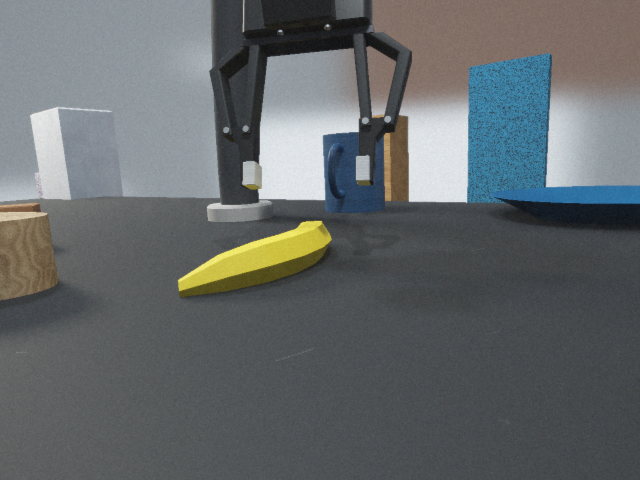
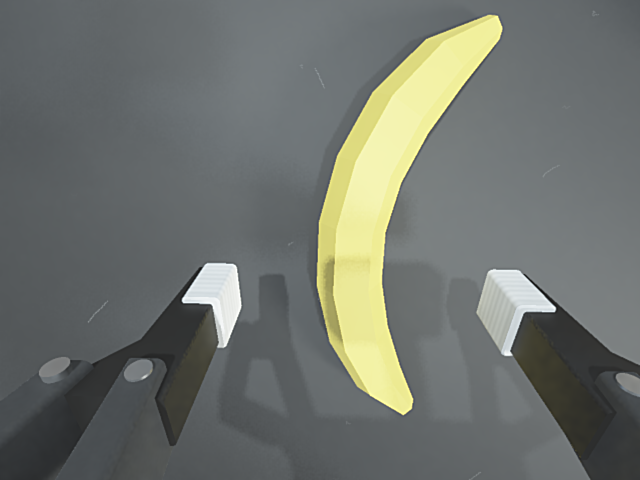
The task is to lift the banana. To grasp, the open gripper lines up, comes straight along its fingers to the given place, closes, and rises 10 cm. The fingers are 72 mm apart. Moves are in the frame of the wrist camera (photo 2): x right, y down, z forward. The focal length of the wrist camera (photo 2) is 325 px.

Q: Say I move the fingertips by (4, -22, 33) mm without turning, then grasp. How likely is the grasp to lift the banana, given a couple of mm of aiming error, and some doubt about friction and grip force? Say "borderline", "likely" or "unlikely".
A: borderline

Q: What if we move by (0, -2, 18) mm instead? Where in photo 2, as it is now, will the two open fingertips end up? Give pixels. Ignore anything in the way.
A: (252, 273) and (455, 277)

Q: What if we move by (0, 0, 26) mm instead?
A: (256, 276) and (446, 281)
